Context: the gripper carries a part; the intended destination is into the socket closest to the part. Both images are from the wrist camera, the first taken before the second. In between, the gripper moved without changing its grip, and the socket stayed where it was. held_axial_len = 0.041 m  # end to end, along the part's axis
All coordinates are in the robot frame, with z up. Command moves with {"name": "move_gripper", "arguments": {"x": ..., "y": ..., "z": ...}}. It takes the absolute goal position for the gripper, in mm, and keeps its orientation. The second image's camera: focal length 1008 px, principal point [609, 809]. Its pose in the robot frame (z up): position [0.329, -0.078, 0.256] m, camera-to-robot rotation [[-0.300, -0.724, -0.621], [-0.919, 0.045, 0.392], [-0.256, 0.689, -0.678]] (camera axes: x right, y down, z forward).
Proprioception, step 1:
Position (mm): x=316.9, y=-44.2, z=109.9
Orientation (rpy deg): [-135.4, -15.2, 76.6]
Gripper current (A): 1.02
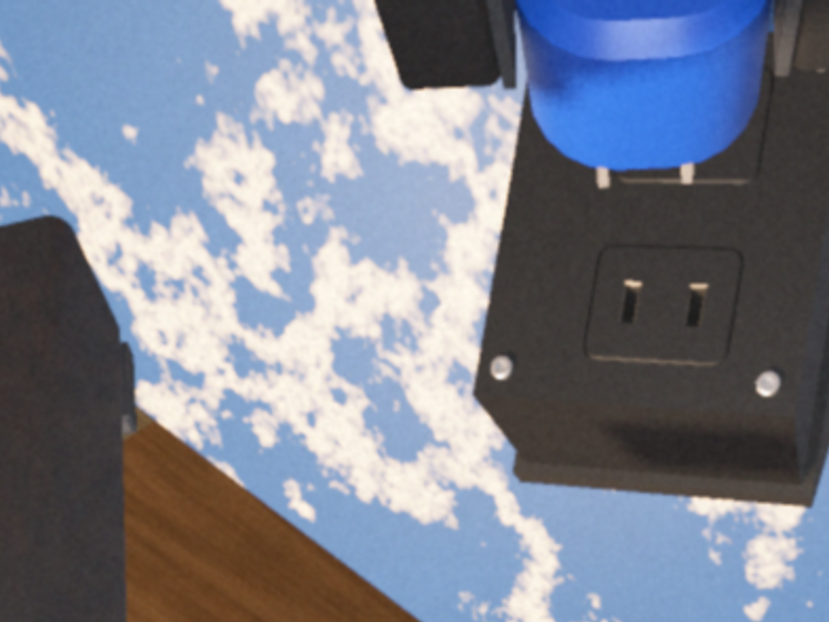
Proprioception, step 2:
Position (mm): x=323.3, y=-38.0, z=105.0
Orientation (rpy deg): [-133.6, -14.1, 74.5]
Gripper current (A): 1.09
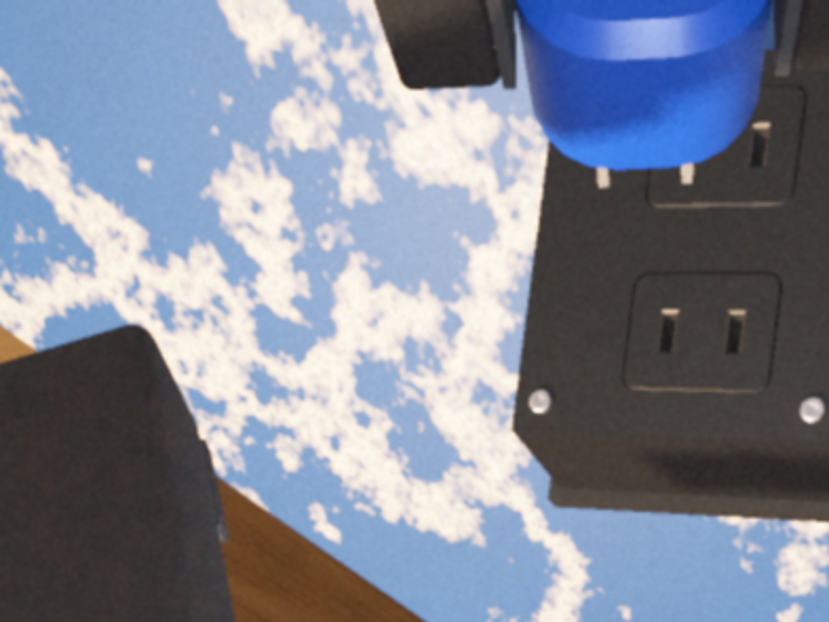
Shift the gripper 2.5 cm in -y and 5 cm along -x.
{"name": "move_gripper", "arguments": {"x": 273.3, "y": -63.0, "z": 105.0}}

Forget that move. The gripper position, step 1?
x=316.9, y=-44.2, z=109.9
